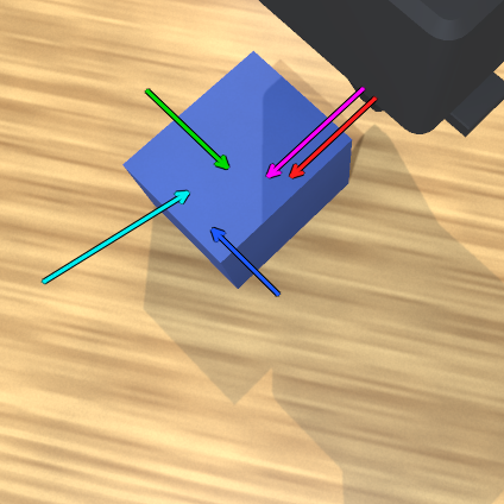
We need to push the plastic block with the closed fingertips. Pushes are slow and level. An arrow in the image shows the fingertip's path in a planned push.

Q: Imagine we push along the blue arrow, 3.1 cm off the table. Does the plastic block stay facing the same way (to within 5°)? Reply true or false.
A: false
